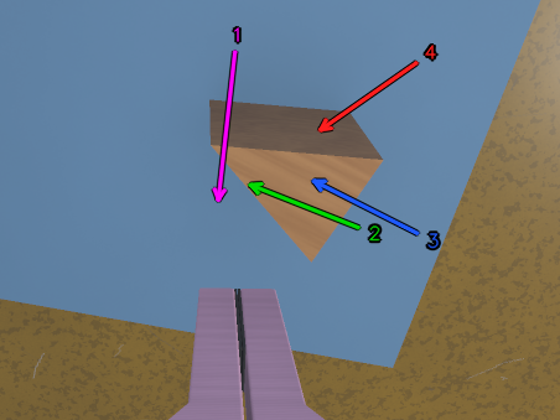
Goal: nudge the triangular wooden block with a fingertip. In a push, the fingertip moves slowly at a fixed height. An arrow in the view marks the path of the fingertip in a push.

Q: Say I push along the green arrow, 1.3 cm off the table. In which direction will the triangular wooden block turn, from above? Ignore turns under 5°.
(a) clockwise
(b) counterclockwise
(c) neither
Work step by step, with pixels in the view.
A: The push goes from (358, 227) to (250, 184).
In the view, it goes mostly left.
The center of mass is at (292, 161). Projected to the push's height, it's at (289, 153).
The push's line passes below the center of mass.
Pushing left, below the center of mass, turns it clockwise.
Answer: a
